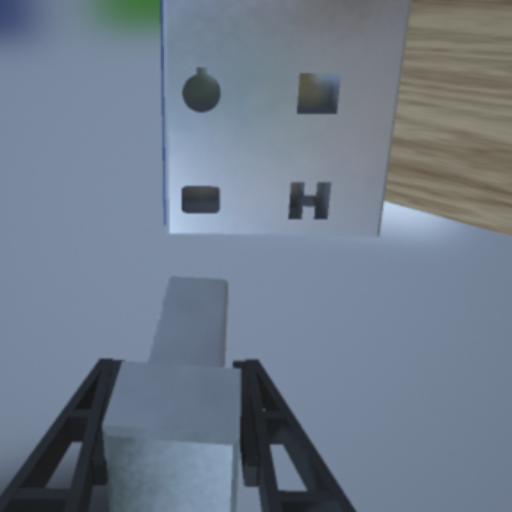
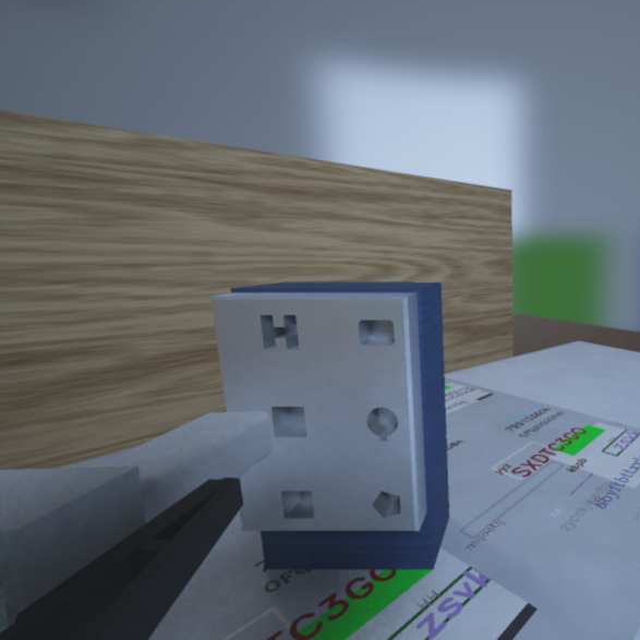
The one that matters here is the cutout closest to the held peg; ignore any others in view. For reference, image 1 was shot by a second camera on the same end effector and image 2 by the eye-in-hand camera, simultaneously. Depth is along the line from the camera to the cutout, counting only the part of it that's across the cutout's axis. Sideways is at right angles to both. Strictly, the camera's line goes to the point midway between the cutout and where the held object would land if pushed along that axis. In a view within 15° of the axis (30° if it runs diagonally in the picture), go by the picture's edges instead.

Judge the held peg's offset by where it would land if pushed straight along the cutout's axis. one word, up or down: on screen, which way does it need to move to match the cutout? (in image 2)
up

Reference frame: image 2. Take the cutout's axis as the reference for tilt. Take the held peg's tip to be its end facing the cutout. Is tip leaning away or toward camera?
away
